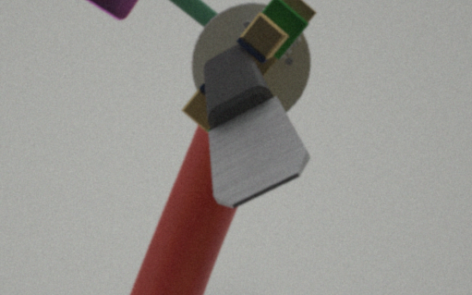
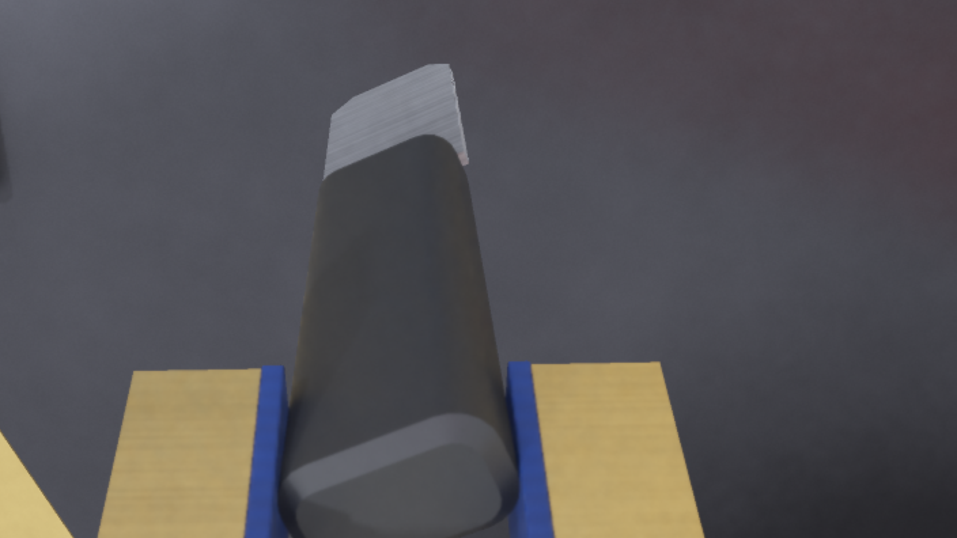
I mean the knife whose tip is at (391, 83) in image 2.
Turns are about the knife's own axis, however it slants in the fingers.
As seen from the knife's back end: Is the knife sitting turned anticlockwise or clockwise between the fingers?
anticlockwise
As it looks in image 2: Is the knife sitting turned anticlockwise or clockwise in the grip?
anticlockwise
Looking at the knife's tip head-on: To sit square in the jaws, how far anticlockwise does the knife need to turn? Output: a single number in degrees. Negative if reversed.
22.9
